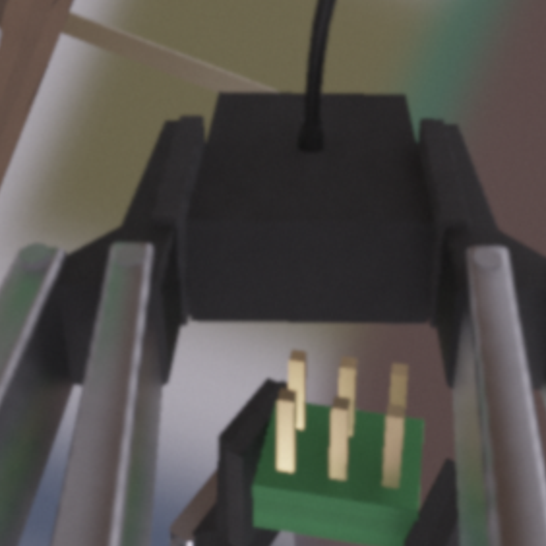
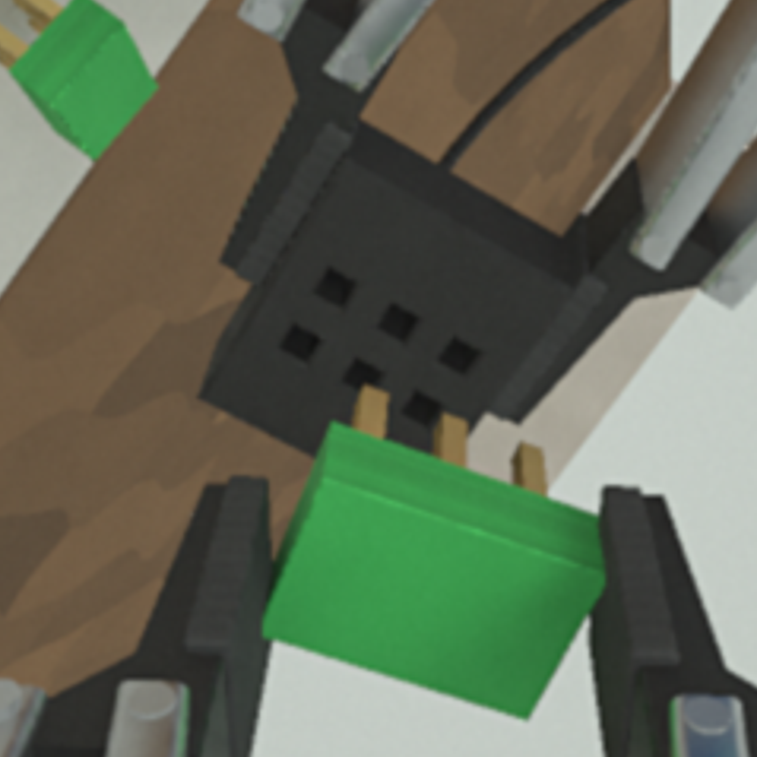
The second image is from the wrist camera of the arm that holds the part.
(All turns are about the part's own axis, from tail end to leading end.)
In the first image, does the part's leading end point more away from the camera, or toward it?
Toward

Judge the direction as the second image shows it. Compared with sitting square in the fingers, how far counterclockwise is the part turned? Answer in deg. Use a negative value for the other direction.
-21

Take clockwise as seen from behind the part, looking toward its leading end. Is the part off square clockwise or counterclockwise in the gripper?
Clockwise

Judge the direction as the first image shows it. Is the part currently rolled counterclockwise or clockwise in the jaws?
Counterclockwise

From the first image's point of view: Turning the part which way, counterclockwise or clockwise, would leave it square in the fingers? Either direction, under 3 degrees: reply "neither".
Clockwise
